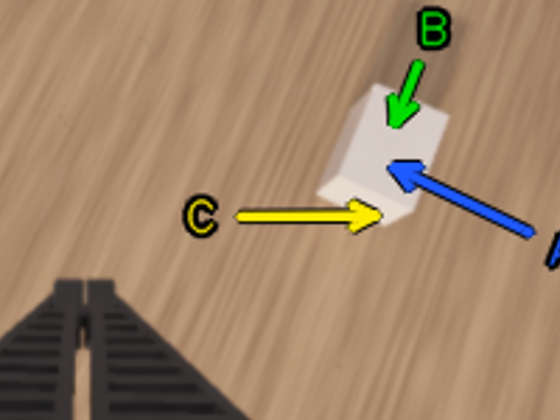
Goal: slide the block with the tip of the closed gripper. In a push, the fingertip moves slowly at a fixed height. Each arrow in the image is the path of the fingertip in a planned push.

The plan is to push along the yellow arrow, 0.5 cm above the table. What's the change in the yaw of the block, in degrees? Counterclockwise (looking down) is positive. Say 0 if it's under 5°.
17
